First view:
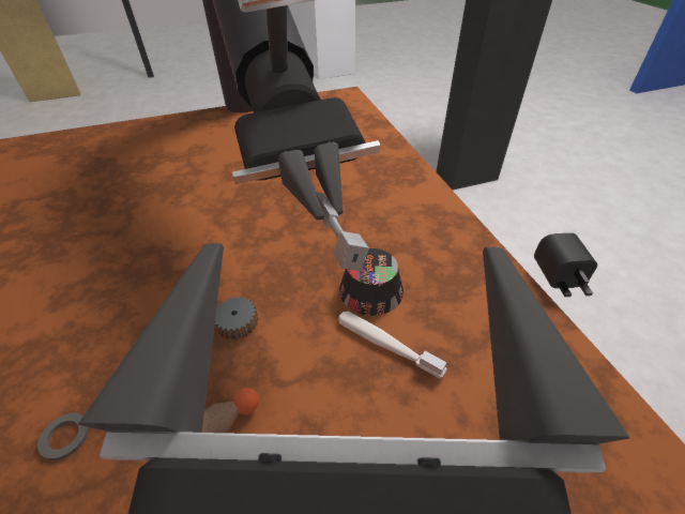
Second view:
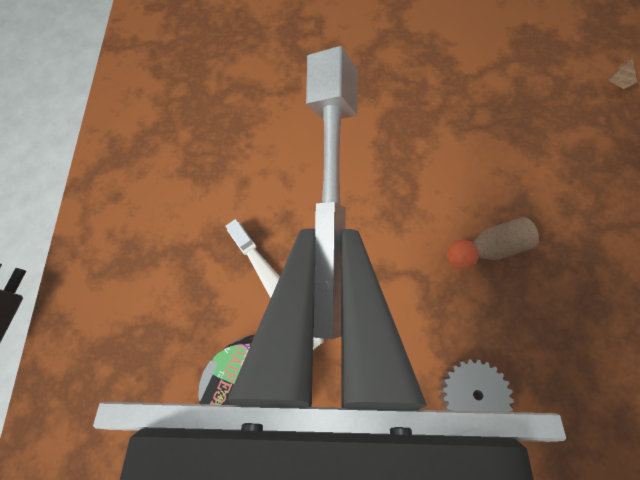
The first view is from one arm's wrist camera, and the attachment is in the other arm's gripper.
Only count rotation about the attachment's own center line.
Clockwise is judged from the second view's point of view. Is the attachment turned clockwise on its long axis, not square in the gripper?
no
